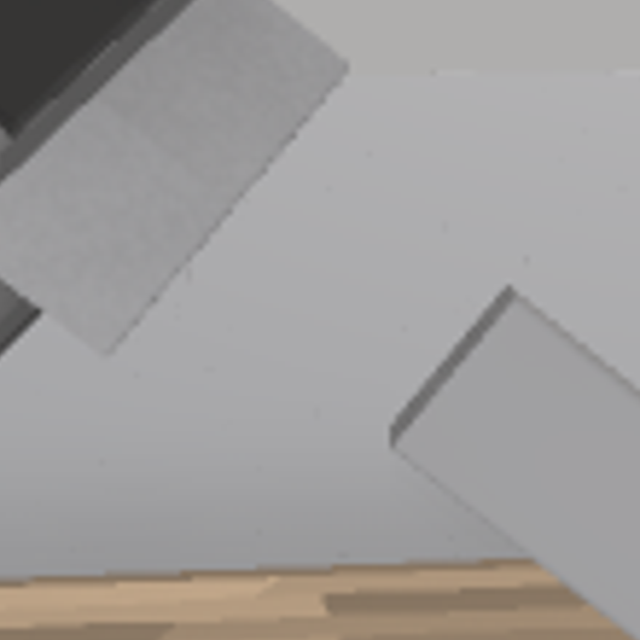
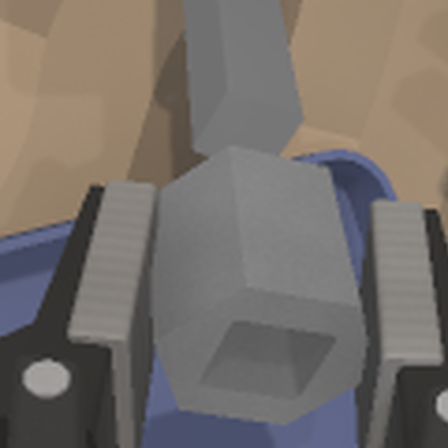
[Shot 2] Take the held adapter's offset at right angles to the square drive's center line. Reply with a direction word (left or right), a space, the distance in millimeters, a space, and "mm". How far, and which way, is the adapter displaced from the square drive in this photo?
left 1.8 mm
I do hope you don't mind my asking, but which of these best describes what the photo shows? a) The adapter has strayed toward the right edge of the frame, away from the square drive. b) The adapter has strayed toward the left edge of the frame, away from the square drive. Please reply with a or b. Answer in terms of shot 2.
b
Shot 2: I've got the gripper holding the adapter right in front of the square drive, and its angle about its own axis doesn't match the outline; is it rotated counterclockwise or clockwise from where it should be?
It's rotated 6.8° counterclockwise from where it should be.
